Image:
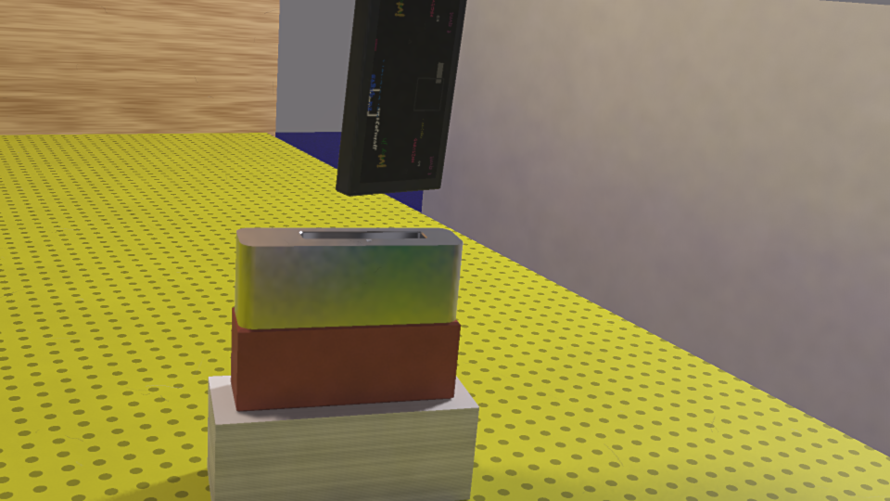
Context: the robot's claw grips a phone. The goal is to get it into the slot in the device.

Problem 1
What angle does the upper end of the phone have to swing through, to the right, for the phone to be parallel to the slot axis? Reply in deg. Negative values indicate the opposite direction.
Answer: -3
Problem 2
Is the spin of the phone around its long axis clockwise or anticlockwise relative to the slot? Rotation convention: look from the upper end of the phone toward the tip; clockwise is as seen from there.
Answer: anticlockwise
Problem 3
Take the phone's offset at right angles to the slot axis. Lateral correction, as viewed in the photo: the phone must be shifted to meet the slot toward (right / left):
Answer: Left
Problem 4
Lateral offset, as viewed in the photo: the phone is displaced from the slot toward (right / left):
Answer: Right
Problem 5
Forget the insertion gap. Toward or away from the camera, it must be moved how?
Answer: Toward the camera
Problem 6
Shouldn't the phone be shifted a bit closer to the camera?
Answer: Yes
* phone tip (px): [389, 190]
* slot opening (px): [364, 234]
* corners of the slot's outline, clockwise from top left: [299, 231], [420, 231], [427, 238], [303, 238]
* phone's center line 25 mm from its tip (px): [397, 127]
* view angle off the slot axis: 74°
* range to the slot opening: 36.1 cm
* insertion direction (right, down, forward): [-0.08, 0.96, 0.28]
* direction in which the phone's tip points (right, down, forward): [-0.14, 0.95, 0.29]
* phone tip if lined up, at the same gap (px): [366, 191]
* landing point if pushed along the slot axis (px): [386, 233]
